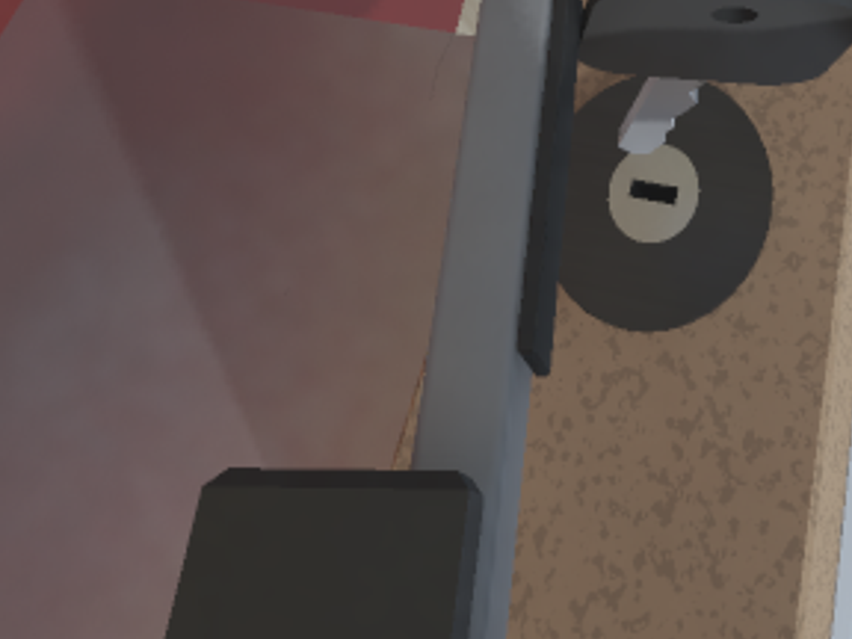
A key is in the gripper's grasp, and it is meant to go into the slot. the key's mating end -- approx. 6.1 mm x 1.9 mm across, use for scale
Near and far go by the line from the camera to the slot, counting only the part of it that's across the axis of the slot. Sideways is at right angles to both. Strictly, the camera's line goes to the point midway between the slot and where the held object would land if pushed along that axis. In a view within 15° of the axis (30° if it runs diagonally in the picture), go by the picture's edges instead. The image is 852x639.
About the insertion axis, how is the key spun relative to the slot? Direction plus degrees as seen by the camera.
CCW 11.1°
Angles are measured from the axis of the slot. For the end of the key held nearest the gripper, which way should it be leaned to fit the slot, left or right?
left
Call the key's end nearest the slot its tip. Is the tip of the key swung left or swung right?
It's swung left.
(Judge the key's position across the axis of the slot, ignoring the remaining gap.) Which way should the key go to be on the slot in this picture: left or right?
left
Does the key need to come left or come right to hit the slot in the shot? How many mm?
Left, 1.4 mm
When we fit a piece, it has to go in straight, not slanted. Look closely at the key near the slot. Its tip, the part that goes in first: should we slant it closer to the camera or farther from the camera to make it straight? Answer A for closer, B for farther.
A
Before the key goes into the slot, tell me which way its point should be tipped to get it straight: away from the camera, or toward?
Toward
